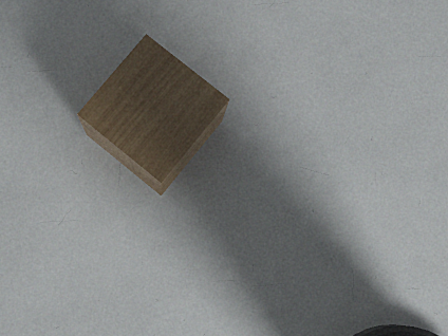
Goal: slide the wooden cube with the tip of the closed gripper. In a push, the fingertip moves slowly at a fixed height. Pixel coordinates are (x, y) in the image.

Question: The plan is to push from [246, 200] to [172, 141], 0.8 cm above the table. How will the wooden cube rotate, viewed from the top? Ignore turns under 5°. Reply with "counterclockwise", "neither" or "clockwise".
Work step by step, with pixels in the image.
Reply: In the image, it goes mostly left.
The center of mass is at [153, 118]. Projected to the push's height, it's at [154, 125].
The push's line passes through the center of mass.
Pushing left, through the center of mass, slides it with almost no turn.
Answer: neither
